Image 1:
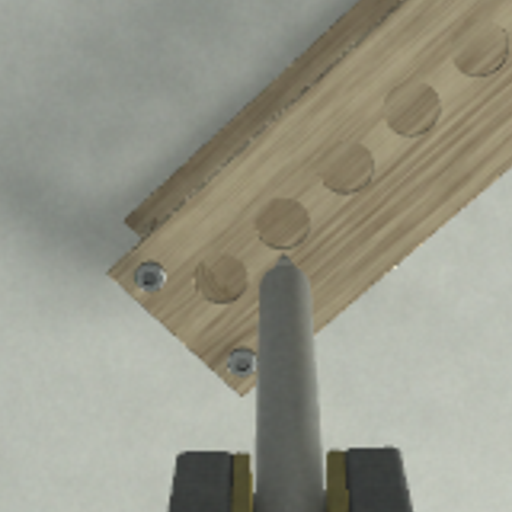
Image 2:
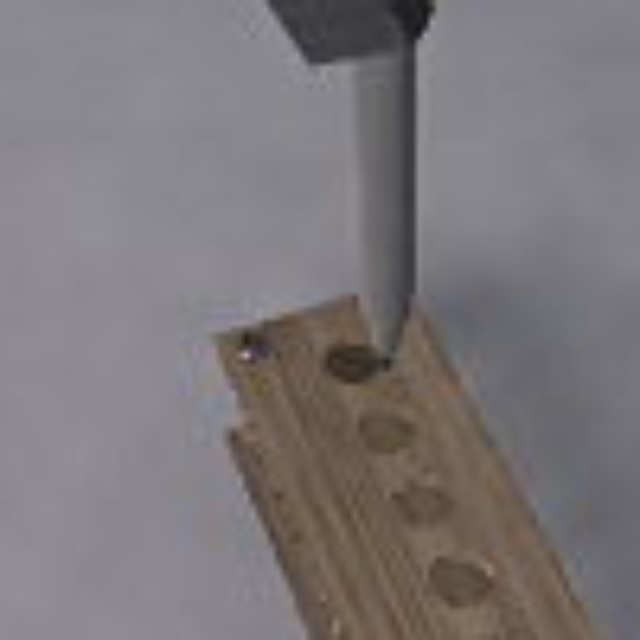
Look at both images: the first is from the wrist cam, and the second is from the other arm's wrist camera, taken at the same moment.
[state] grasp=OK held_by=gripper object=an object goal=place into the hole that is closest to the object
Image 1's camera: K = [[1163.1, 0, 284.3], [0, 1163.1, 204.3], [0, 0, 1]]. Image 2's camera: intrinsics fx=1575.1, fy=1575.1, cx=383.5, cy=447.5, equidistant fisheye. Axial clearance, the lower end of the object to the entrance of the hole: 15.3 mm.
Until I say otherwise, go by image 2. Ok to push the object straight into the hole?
Yes. It's lined up and straight, so guide it straight in.
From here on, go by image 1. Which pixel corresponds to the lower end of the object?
[284, 255]
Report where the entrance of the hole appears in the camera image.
[282, 224]
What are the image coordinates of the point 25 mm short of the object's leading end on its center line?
[285, 324]
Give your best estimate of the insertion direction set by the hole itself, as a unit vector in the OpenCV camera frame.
[-0.01, -0.34, 0.94]
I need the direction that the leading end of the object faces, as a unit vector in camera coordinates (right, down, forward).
[-0.01, -0.34, 0.94]
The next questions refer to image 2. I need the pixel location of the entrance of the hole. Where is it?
[385, 429]
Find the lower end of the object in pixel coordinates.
[387, 367]
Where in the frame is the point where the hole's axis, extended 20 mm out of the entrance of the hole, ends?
[385, 345]
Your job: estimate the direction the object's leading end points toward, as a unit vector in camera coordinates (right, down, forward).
[0.01, 0.60, 0.80]
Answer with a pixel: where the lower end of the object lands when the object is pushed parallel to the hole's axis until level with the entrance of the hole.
[387, 430]
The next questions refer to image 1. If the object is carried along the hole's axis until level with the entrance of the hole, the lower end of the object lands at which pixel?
[283, 222]
